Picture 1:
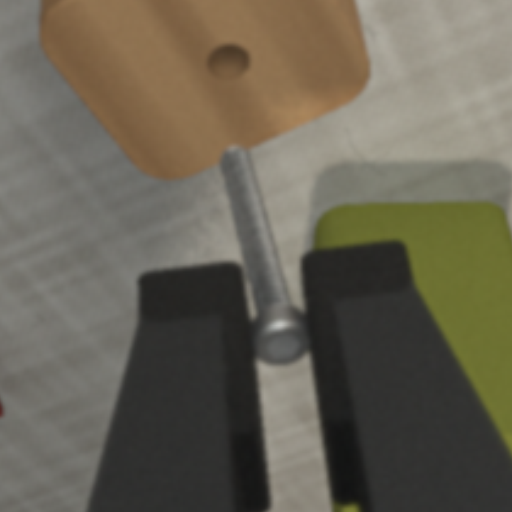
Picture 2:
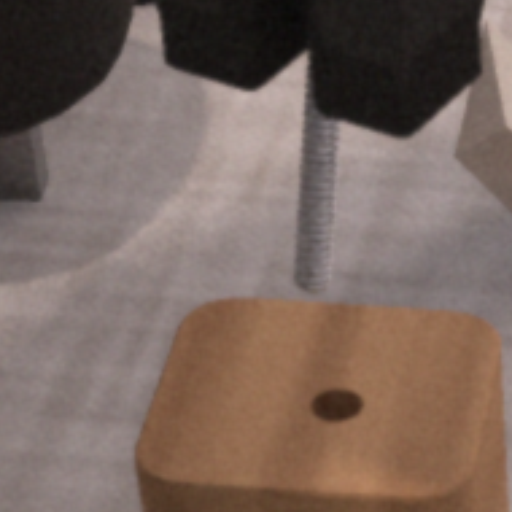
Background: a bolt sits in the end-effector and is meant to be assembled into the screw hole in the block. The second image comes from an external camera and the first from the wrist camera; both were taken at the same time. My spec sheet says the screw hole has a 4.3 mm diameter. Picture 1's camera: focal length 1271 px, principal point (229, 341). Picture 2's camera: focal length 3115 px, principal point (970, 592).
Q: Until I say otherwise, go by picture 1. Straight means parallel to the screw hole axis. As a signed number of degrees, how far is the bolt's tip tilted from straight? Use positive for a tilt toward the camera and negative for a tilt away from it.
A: -6°

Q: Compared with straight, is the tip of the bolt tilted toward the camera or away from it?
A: The tip is tilted 6° away from the camera.

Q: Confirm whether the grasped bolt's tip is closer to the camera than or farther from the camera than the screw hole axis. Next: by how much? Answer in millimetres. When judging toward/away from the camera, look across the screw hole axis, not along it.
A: Farther, 1 mm

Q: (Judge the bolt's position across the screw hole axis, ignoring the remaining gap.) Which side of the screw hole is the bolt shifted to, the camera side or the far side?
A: The far side, 1 mm.

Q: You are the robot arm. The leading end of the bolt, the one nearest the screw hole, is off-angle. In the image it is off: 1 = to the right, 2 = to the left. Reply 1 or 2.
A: 2

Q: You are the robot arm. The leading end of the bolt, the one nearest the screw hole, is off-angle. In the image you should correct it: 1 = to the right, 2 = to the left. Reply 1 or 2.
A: 1

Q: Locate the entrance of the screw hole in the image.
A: (228, 62)

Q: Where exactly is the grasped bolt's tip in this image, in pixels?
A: (235, 158)

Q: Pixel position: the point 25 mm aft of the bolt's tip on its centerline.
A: (281, 337)

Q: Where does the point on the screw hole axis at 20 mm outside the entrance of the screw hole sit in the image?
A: (244, 200)

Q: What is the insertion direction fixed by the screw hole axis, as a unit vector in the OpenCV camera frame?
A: [-0.07, -0.75, 0.66]

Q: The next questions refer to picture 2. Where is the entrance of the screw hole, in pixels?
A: (336, 405)

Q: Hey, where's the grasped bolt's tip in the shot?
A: (311, 282)

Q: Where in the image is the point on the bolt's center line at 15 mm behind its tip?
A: (322, 117)

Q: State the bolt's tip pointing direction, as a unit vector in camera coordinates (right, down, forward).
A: [-0.18, 0.77, 0.61]

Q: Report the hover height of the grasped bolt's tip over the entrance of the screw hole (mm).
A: 13 mm

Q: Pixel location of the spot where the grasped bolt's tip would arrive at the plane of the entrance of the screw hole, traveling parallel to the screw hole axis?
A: (324, 411)

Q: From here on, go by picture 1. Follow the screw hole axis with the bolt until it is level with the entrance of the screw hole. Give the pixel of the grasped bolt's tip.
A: (225, 72)

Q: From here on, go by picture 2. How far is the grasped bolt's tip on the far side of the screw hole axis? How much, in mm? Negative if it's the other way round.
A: -1

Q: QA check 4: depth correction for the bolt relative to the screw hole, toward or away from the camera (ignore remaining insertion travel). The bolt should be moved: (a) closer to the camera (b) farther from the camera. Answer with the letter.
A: b
